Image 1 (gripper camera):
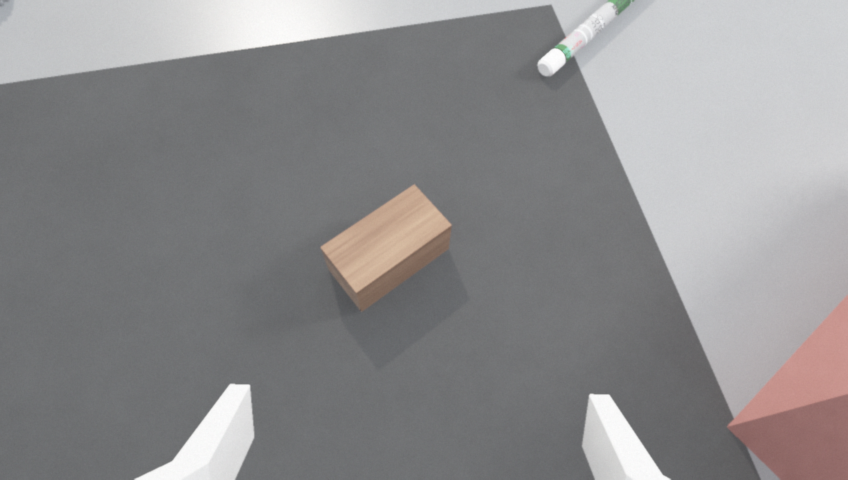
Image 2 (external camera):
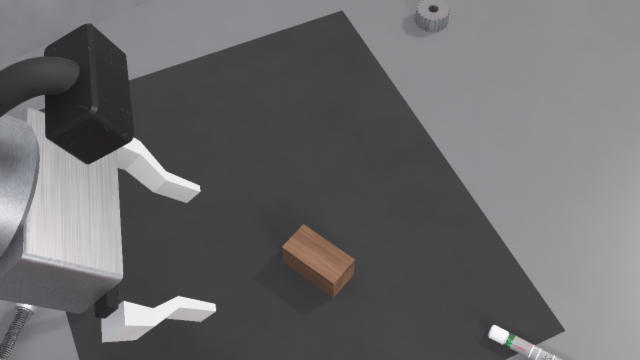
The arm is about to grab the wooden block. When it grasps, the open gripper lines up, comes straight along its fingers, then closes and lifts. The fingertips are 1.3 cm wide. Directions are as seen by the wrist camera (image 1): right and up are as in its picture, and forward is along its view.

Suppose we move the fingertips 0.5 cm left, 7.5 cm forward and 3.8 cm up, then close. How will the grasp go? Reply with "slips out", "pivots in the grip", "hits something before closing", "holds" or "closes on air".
slips out

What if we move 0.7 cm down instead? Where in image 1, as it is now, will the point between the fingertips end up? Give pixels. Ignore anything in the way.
(418, 448)
